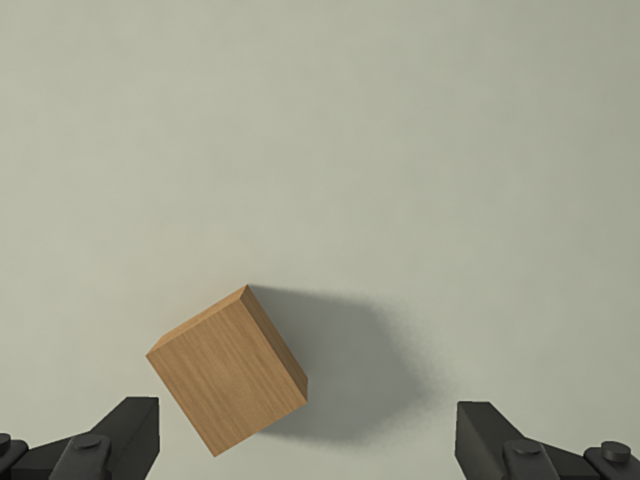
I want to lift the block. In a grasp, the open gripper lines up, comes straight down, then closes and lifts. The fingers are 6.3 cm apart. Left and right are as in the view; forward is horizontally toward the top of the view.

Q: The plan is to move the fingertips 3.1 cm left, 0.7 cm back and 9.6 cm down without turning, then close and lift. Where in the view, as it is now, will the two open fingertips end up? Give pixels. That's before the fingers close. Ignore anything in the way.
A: (140, 330) and (311, 333)

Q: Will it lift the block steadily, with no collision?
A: Yes.
